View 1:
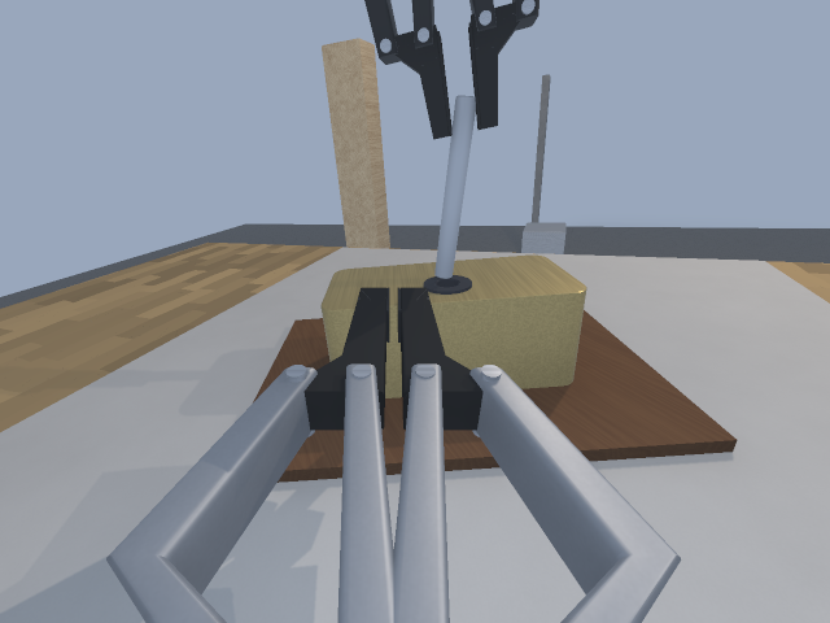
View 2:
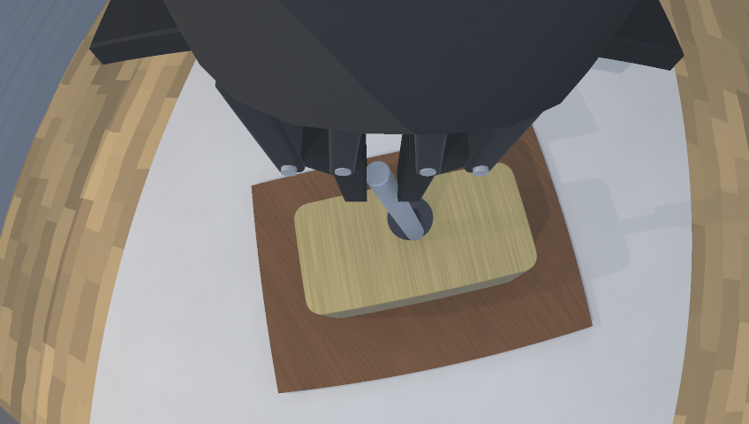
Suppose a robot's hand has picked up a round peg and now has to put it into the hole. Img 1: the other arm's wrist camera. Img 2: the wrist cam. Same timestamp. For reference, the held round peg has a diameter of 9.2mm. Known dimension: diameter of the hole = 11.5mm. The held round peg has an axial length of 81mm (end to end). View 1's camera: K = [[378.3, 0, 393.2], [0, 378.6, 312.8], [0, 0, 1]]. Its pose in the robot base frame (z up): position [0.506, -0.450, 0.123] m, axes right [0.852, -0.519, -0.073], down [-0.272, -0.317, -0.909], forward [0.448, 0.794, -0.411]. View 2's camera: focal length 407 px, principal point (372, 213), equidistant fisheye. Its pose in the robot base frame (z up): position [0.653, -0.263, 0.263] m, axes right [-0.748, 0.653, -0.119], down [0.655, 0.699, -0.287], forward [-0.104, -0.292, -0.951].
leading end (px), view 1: (443, 275)
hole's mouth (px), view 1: (447, 282)
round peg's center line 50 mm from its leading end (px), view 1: (456, 173)
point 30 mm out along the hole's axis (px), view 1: (446, 221)
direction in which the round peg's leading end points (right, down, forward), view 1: [-0.06, 0.90, 0.44]
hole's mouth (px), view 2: (410, 217)
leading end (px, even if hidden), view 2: (415, 232)
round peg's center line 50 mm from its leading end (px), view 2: (395, 201)
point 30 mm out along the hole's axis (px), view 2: (408, 198)
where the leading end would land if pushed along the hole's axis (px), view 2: (415, 232)
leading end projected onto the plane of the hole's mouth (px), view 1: (443, 277)
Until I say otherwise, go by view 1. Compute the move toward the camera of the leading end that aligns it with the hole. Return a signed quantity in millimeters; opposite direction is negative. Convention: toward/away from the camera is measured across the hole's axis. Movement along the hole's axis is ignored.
9
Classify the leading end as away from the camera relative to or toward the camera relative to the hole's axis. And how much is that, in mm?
away, 9 mm
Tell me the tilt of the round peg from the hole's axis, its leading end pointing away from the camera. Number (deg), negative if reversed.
0.9
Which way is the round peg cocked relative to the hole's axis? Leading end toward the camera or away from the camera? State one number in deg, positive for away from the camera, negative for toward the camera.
0.9
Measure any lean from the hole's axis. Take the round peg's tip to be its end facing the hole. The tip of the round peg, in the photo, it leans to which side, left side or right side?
left
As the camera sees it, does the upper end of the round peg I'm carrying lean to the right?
Yes
